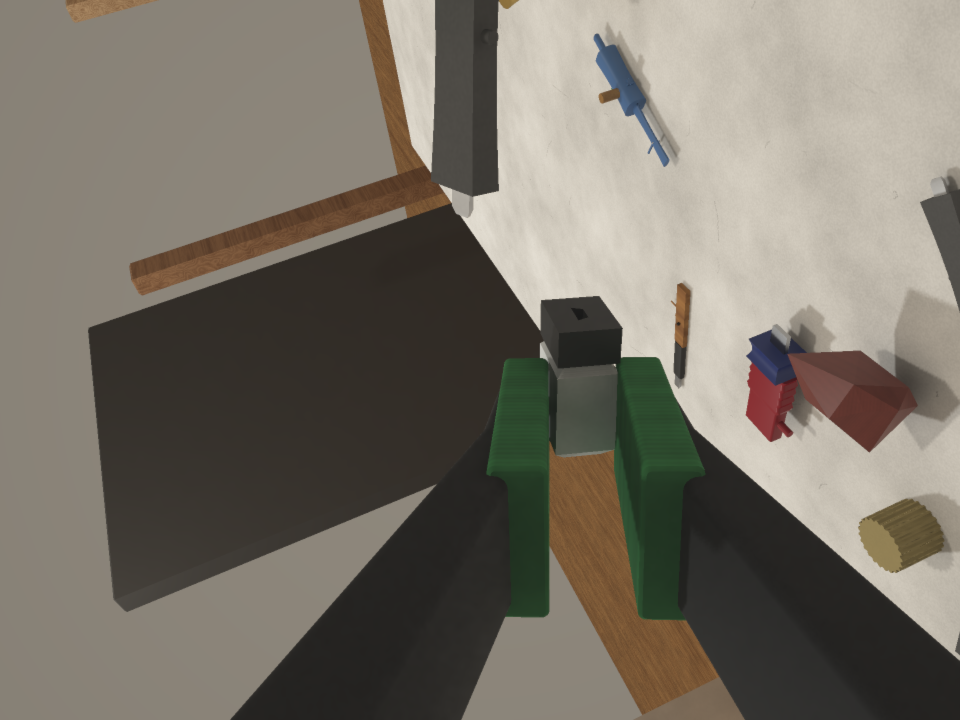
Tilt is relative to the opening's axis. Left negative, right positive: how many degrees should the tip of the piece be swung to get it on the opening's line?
2°
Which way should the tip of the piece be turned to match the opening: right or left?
Right
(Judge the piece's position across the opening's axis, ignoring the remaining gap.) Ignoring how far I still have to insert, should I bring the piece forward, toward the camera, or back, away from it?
I should bring it forward.
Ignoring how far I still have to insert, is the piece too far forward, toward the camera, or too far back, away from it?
It's too far back.
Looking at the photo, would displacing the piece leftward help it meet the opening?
No
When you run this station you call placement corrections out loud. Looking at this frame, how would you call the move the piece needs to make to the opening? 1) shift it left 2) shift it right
2
